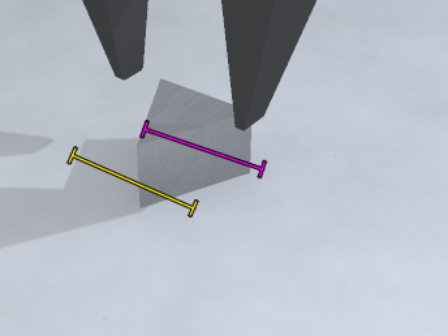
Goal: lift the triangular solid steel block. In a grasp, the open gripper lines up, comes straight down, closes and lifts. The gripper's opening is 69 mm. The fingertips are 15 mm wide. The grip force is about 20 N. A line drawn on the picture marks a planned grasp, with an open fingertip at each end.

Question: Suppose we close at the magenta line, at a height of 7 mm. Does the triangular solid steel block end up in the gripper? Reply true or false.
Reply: true
